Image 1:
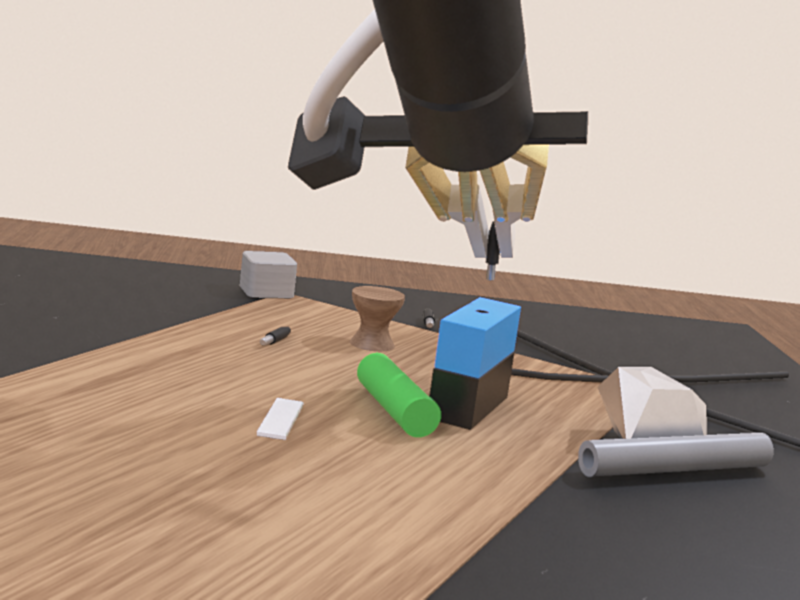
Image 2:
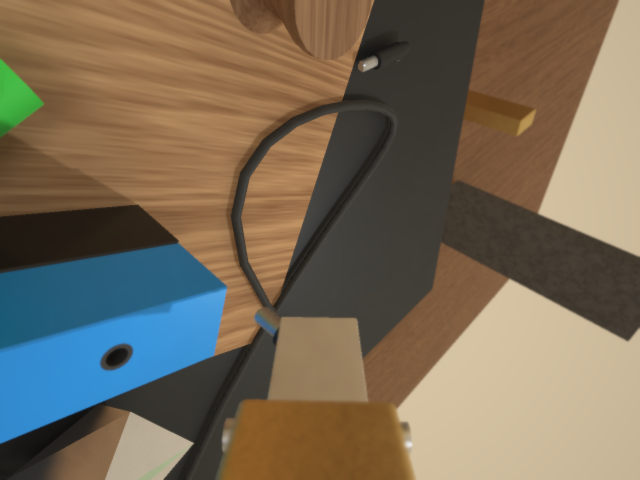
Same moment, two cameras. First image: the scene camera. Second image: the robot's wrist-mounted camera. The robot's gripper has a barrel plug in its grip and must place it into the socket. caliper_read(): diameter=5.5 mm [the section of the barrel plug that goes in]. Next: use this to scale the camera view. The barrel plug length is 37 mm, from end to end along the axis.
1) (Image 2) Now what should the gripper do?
Shift the barrel plug 35.1 mm left and 14.4 mm closer to the camera. Then slide it straight in.
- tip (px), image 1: (489, 280)
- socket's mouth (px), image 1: (482, 311)
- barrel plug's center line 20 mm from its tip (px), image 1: (493, 249)
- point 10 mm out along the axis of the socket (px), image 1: (484, 295)
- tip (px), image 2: (260, 313)
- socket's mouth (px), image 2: (117, 357)
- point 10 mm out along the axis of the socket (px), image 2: (134, 381)
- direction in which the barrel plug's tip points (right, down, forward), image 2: [-0.71, -0.43, 0.57]
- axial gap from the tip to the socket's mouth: 11.1 mm
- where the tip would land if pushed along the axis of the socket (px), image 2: (238, 293)
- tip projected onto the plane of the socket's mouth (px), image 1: (487, 297)
